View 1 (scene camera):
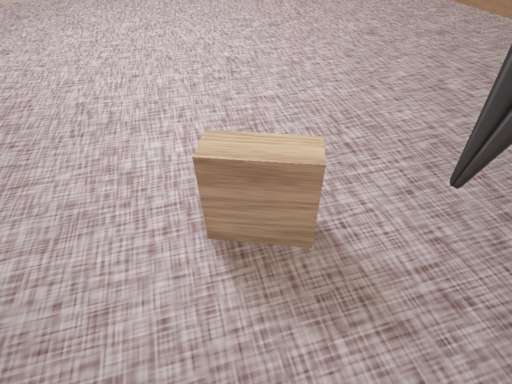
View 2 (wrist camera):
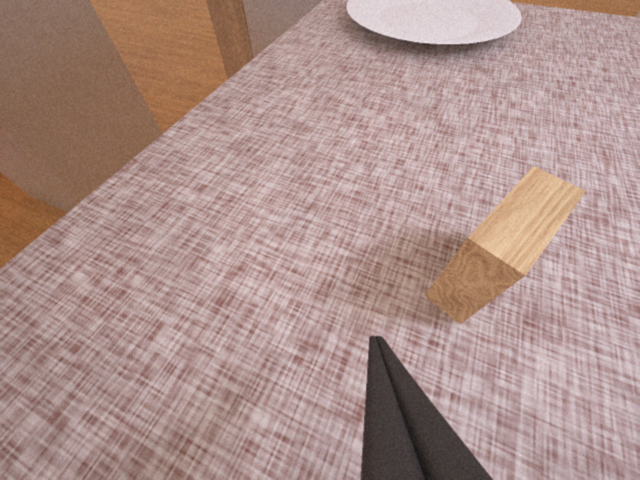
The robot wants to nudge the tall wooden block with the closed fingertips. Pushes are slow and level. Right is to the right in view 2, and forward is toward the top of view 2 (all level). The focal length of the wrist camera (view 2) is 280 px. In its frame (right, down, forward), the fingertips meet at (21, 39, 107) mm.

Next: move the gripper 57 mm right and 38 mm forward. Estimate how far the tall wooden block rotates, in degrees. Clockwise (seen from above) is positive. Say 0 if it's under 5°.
0

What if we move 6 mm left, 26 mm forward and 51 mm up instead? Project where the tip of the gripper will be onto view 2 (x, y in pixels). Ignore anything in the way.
(372, 202)

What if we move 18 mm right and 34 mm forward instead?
(406, 263)
